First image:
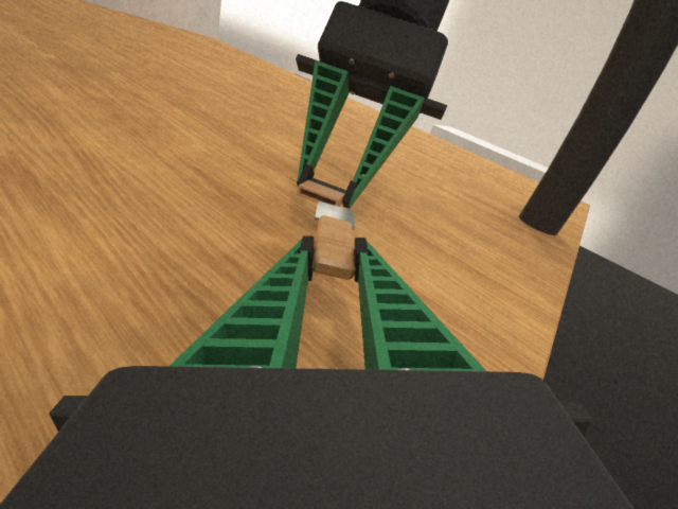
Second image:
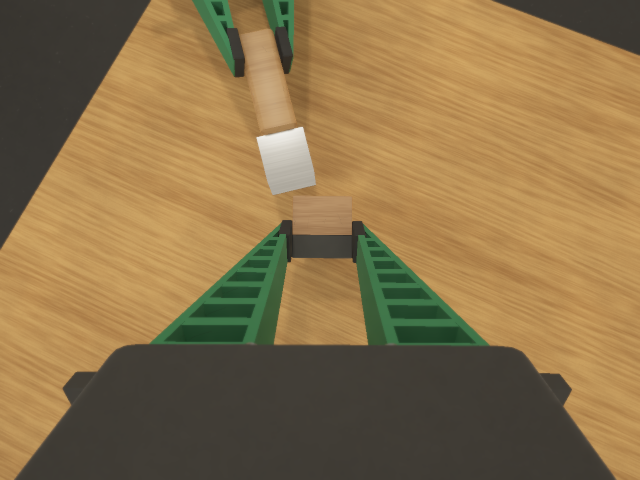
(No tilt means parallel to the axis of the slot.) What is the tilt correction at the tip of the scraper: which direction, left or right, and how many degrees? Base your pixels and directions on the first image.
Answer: Right, 14°
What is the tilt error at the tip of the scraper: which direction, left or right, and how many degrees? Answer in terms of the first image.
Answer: Left, 14°
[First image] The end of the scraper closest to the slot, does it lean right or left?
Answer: It leans left.
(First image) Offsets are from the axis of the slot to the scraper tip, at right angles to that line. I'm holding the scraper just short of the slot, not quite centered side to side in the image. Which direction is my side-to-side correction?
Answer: Leftward.
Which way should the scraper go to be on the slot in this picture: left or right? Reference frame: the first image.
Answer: left
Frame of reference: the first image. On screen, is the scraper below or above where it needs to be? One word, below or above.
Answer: below
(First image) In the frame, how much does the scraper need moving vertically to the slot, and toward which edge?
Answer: 5 mm, toward the top edge
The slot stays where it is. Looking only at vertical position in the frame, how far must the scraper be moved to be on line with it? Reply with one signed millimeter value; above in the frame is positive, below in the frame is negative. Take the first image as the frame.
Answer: +5 mm
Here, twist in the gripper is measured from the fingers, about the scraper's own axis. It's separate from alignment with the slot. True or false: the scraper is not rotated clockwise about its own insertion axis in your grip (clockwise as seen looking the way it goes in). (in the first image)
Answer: False
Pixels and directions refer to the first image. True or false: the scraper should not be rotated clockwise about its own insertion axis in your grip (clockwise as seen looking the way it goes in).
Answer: True
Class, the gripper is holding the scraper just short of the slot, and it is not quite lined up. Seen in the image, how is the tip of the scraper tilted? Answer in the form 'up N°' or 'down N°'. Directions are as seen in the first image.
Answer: up 5°
